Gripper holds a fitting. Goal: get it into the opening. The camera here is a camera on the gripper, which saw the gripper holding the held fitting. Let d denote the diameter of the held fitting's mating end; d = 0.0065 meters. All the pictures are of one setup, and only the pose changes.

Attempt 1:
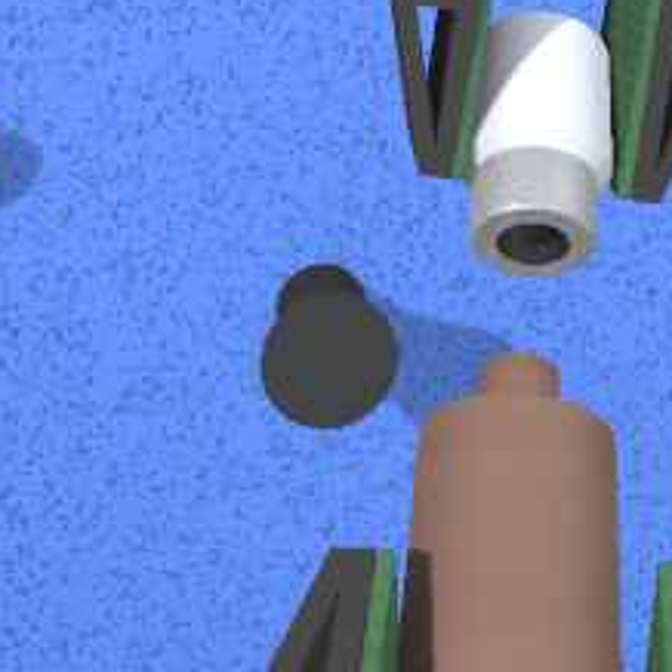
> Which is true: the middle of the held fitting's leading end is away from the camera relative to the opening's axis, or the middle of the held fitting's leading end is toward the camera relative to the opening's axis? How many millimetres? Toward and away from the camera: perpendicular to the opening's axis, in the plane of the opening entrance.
3 mm toward
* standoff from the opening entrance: 14 mm

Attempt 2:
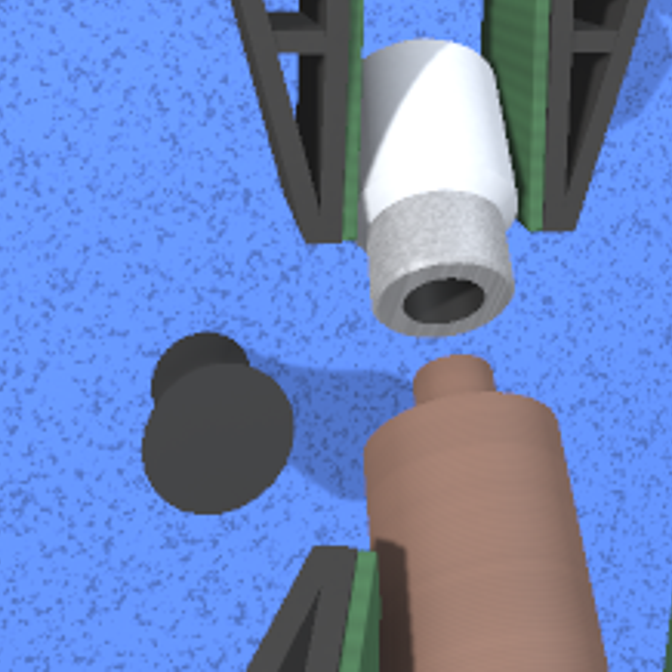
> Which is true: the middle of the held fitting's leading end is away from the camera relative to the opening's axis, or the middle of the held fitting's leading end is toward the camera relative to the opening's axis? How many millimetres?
4 mm away
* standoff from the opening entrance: 4 mm

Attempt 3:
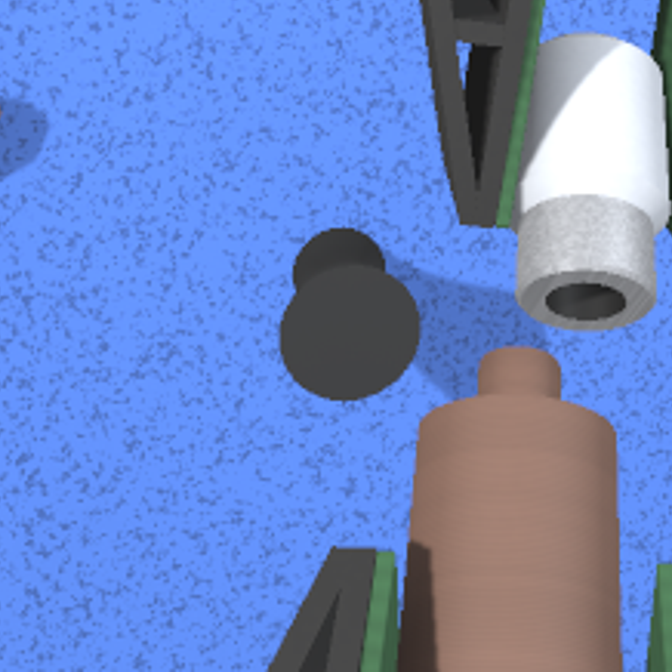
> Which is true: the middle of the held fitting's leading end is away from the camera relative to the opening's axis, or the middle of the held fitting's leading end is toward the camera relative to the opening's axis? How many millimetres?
0 mm
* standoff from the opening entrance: 5 mm
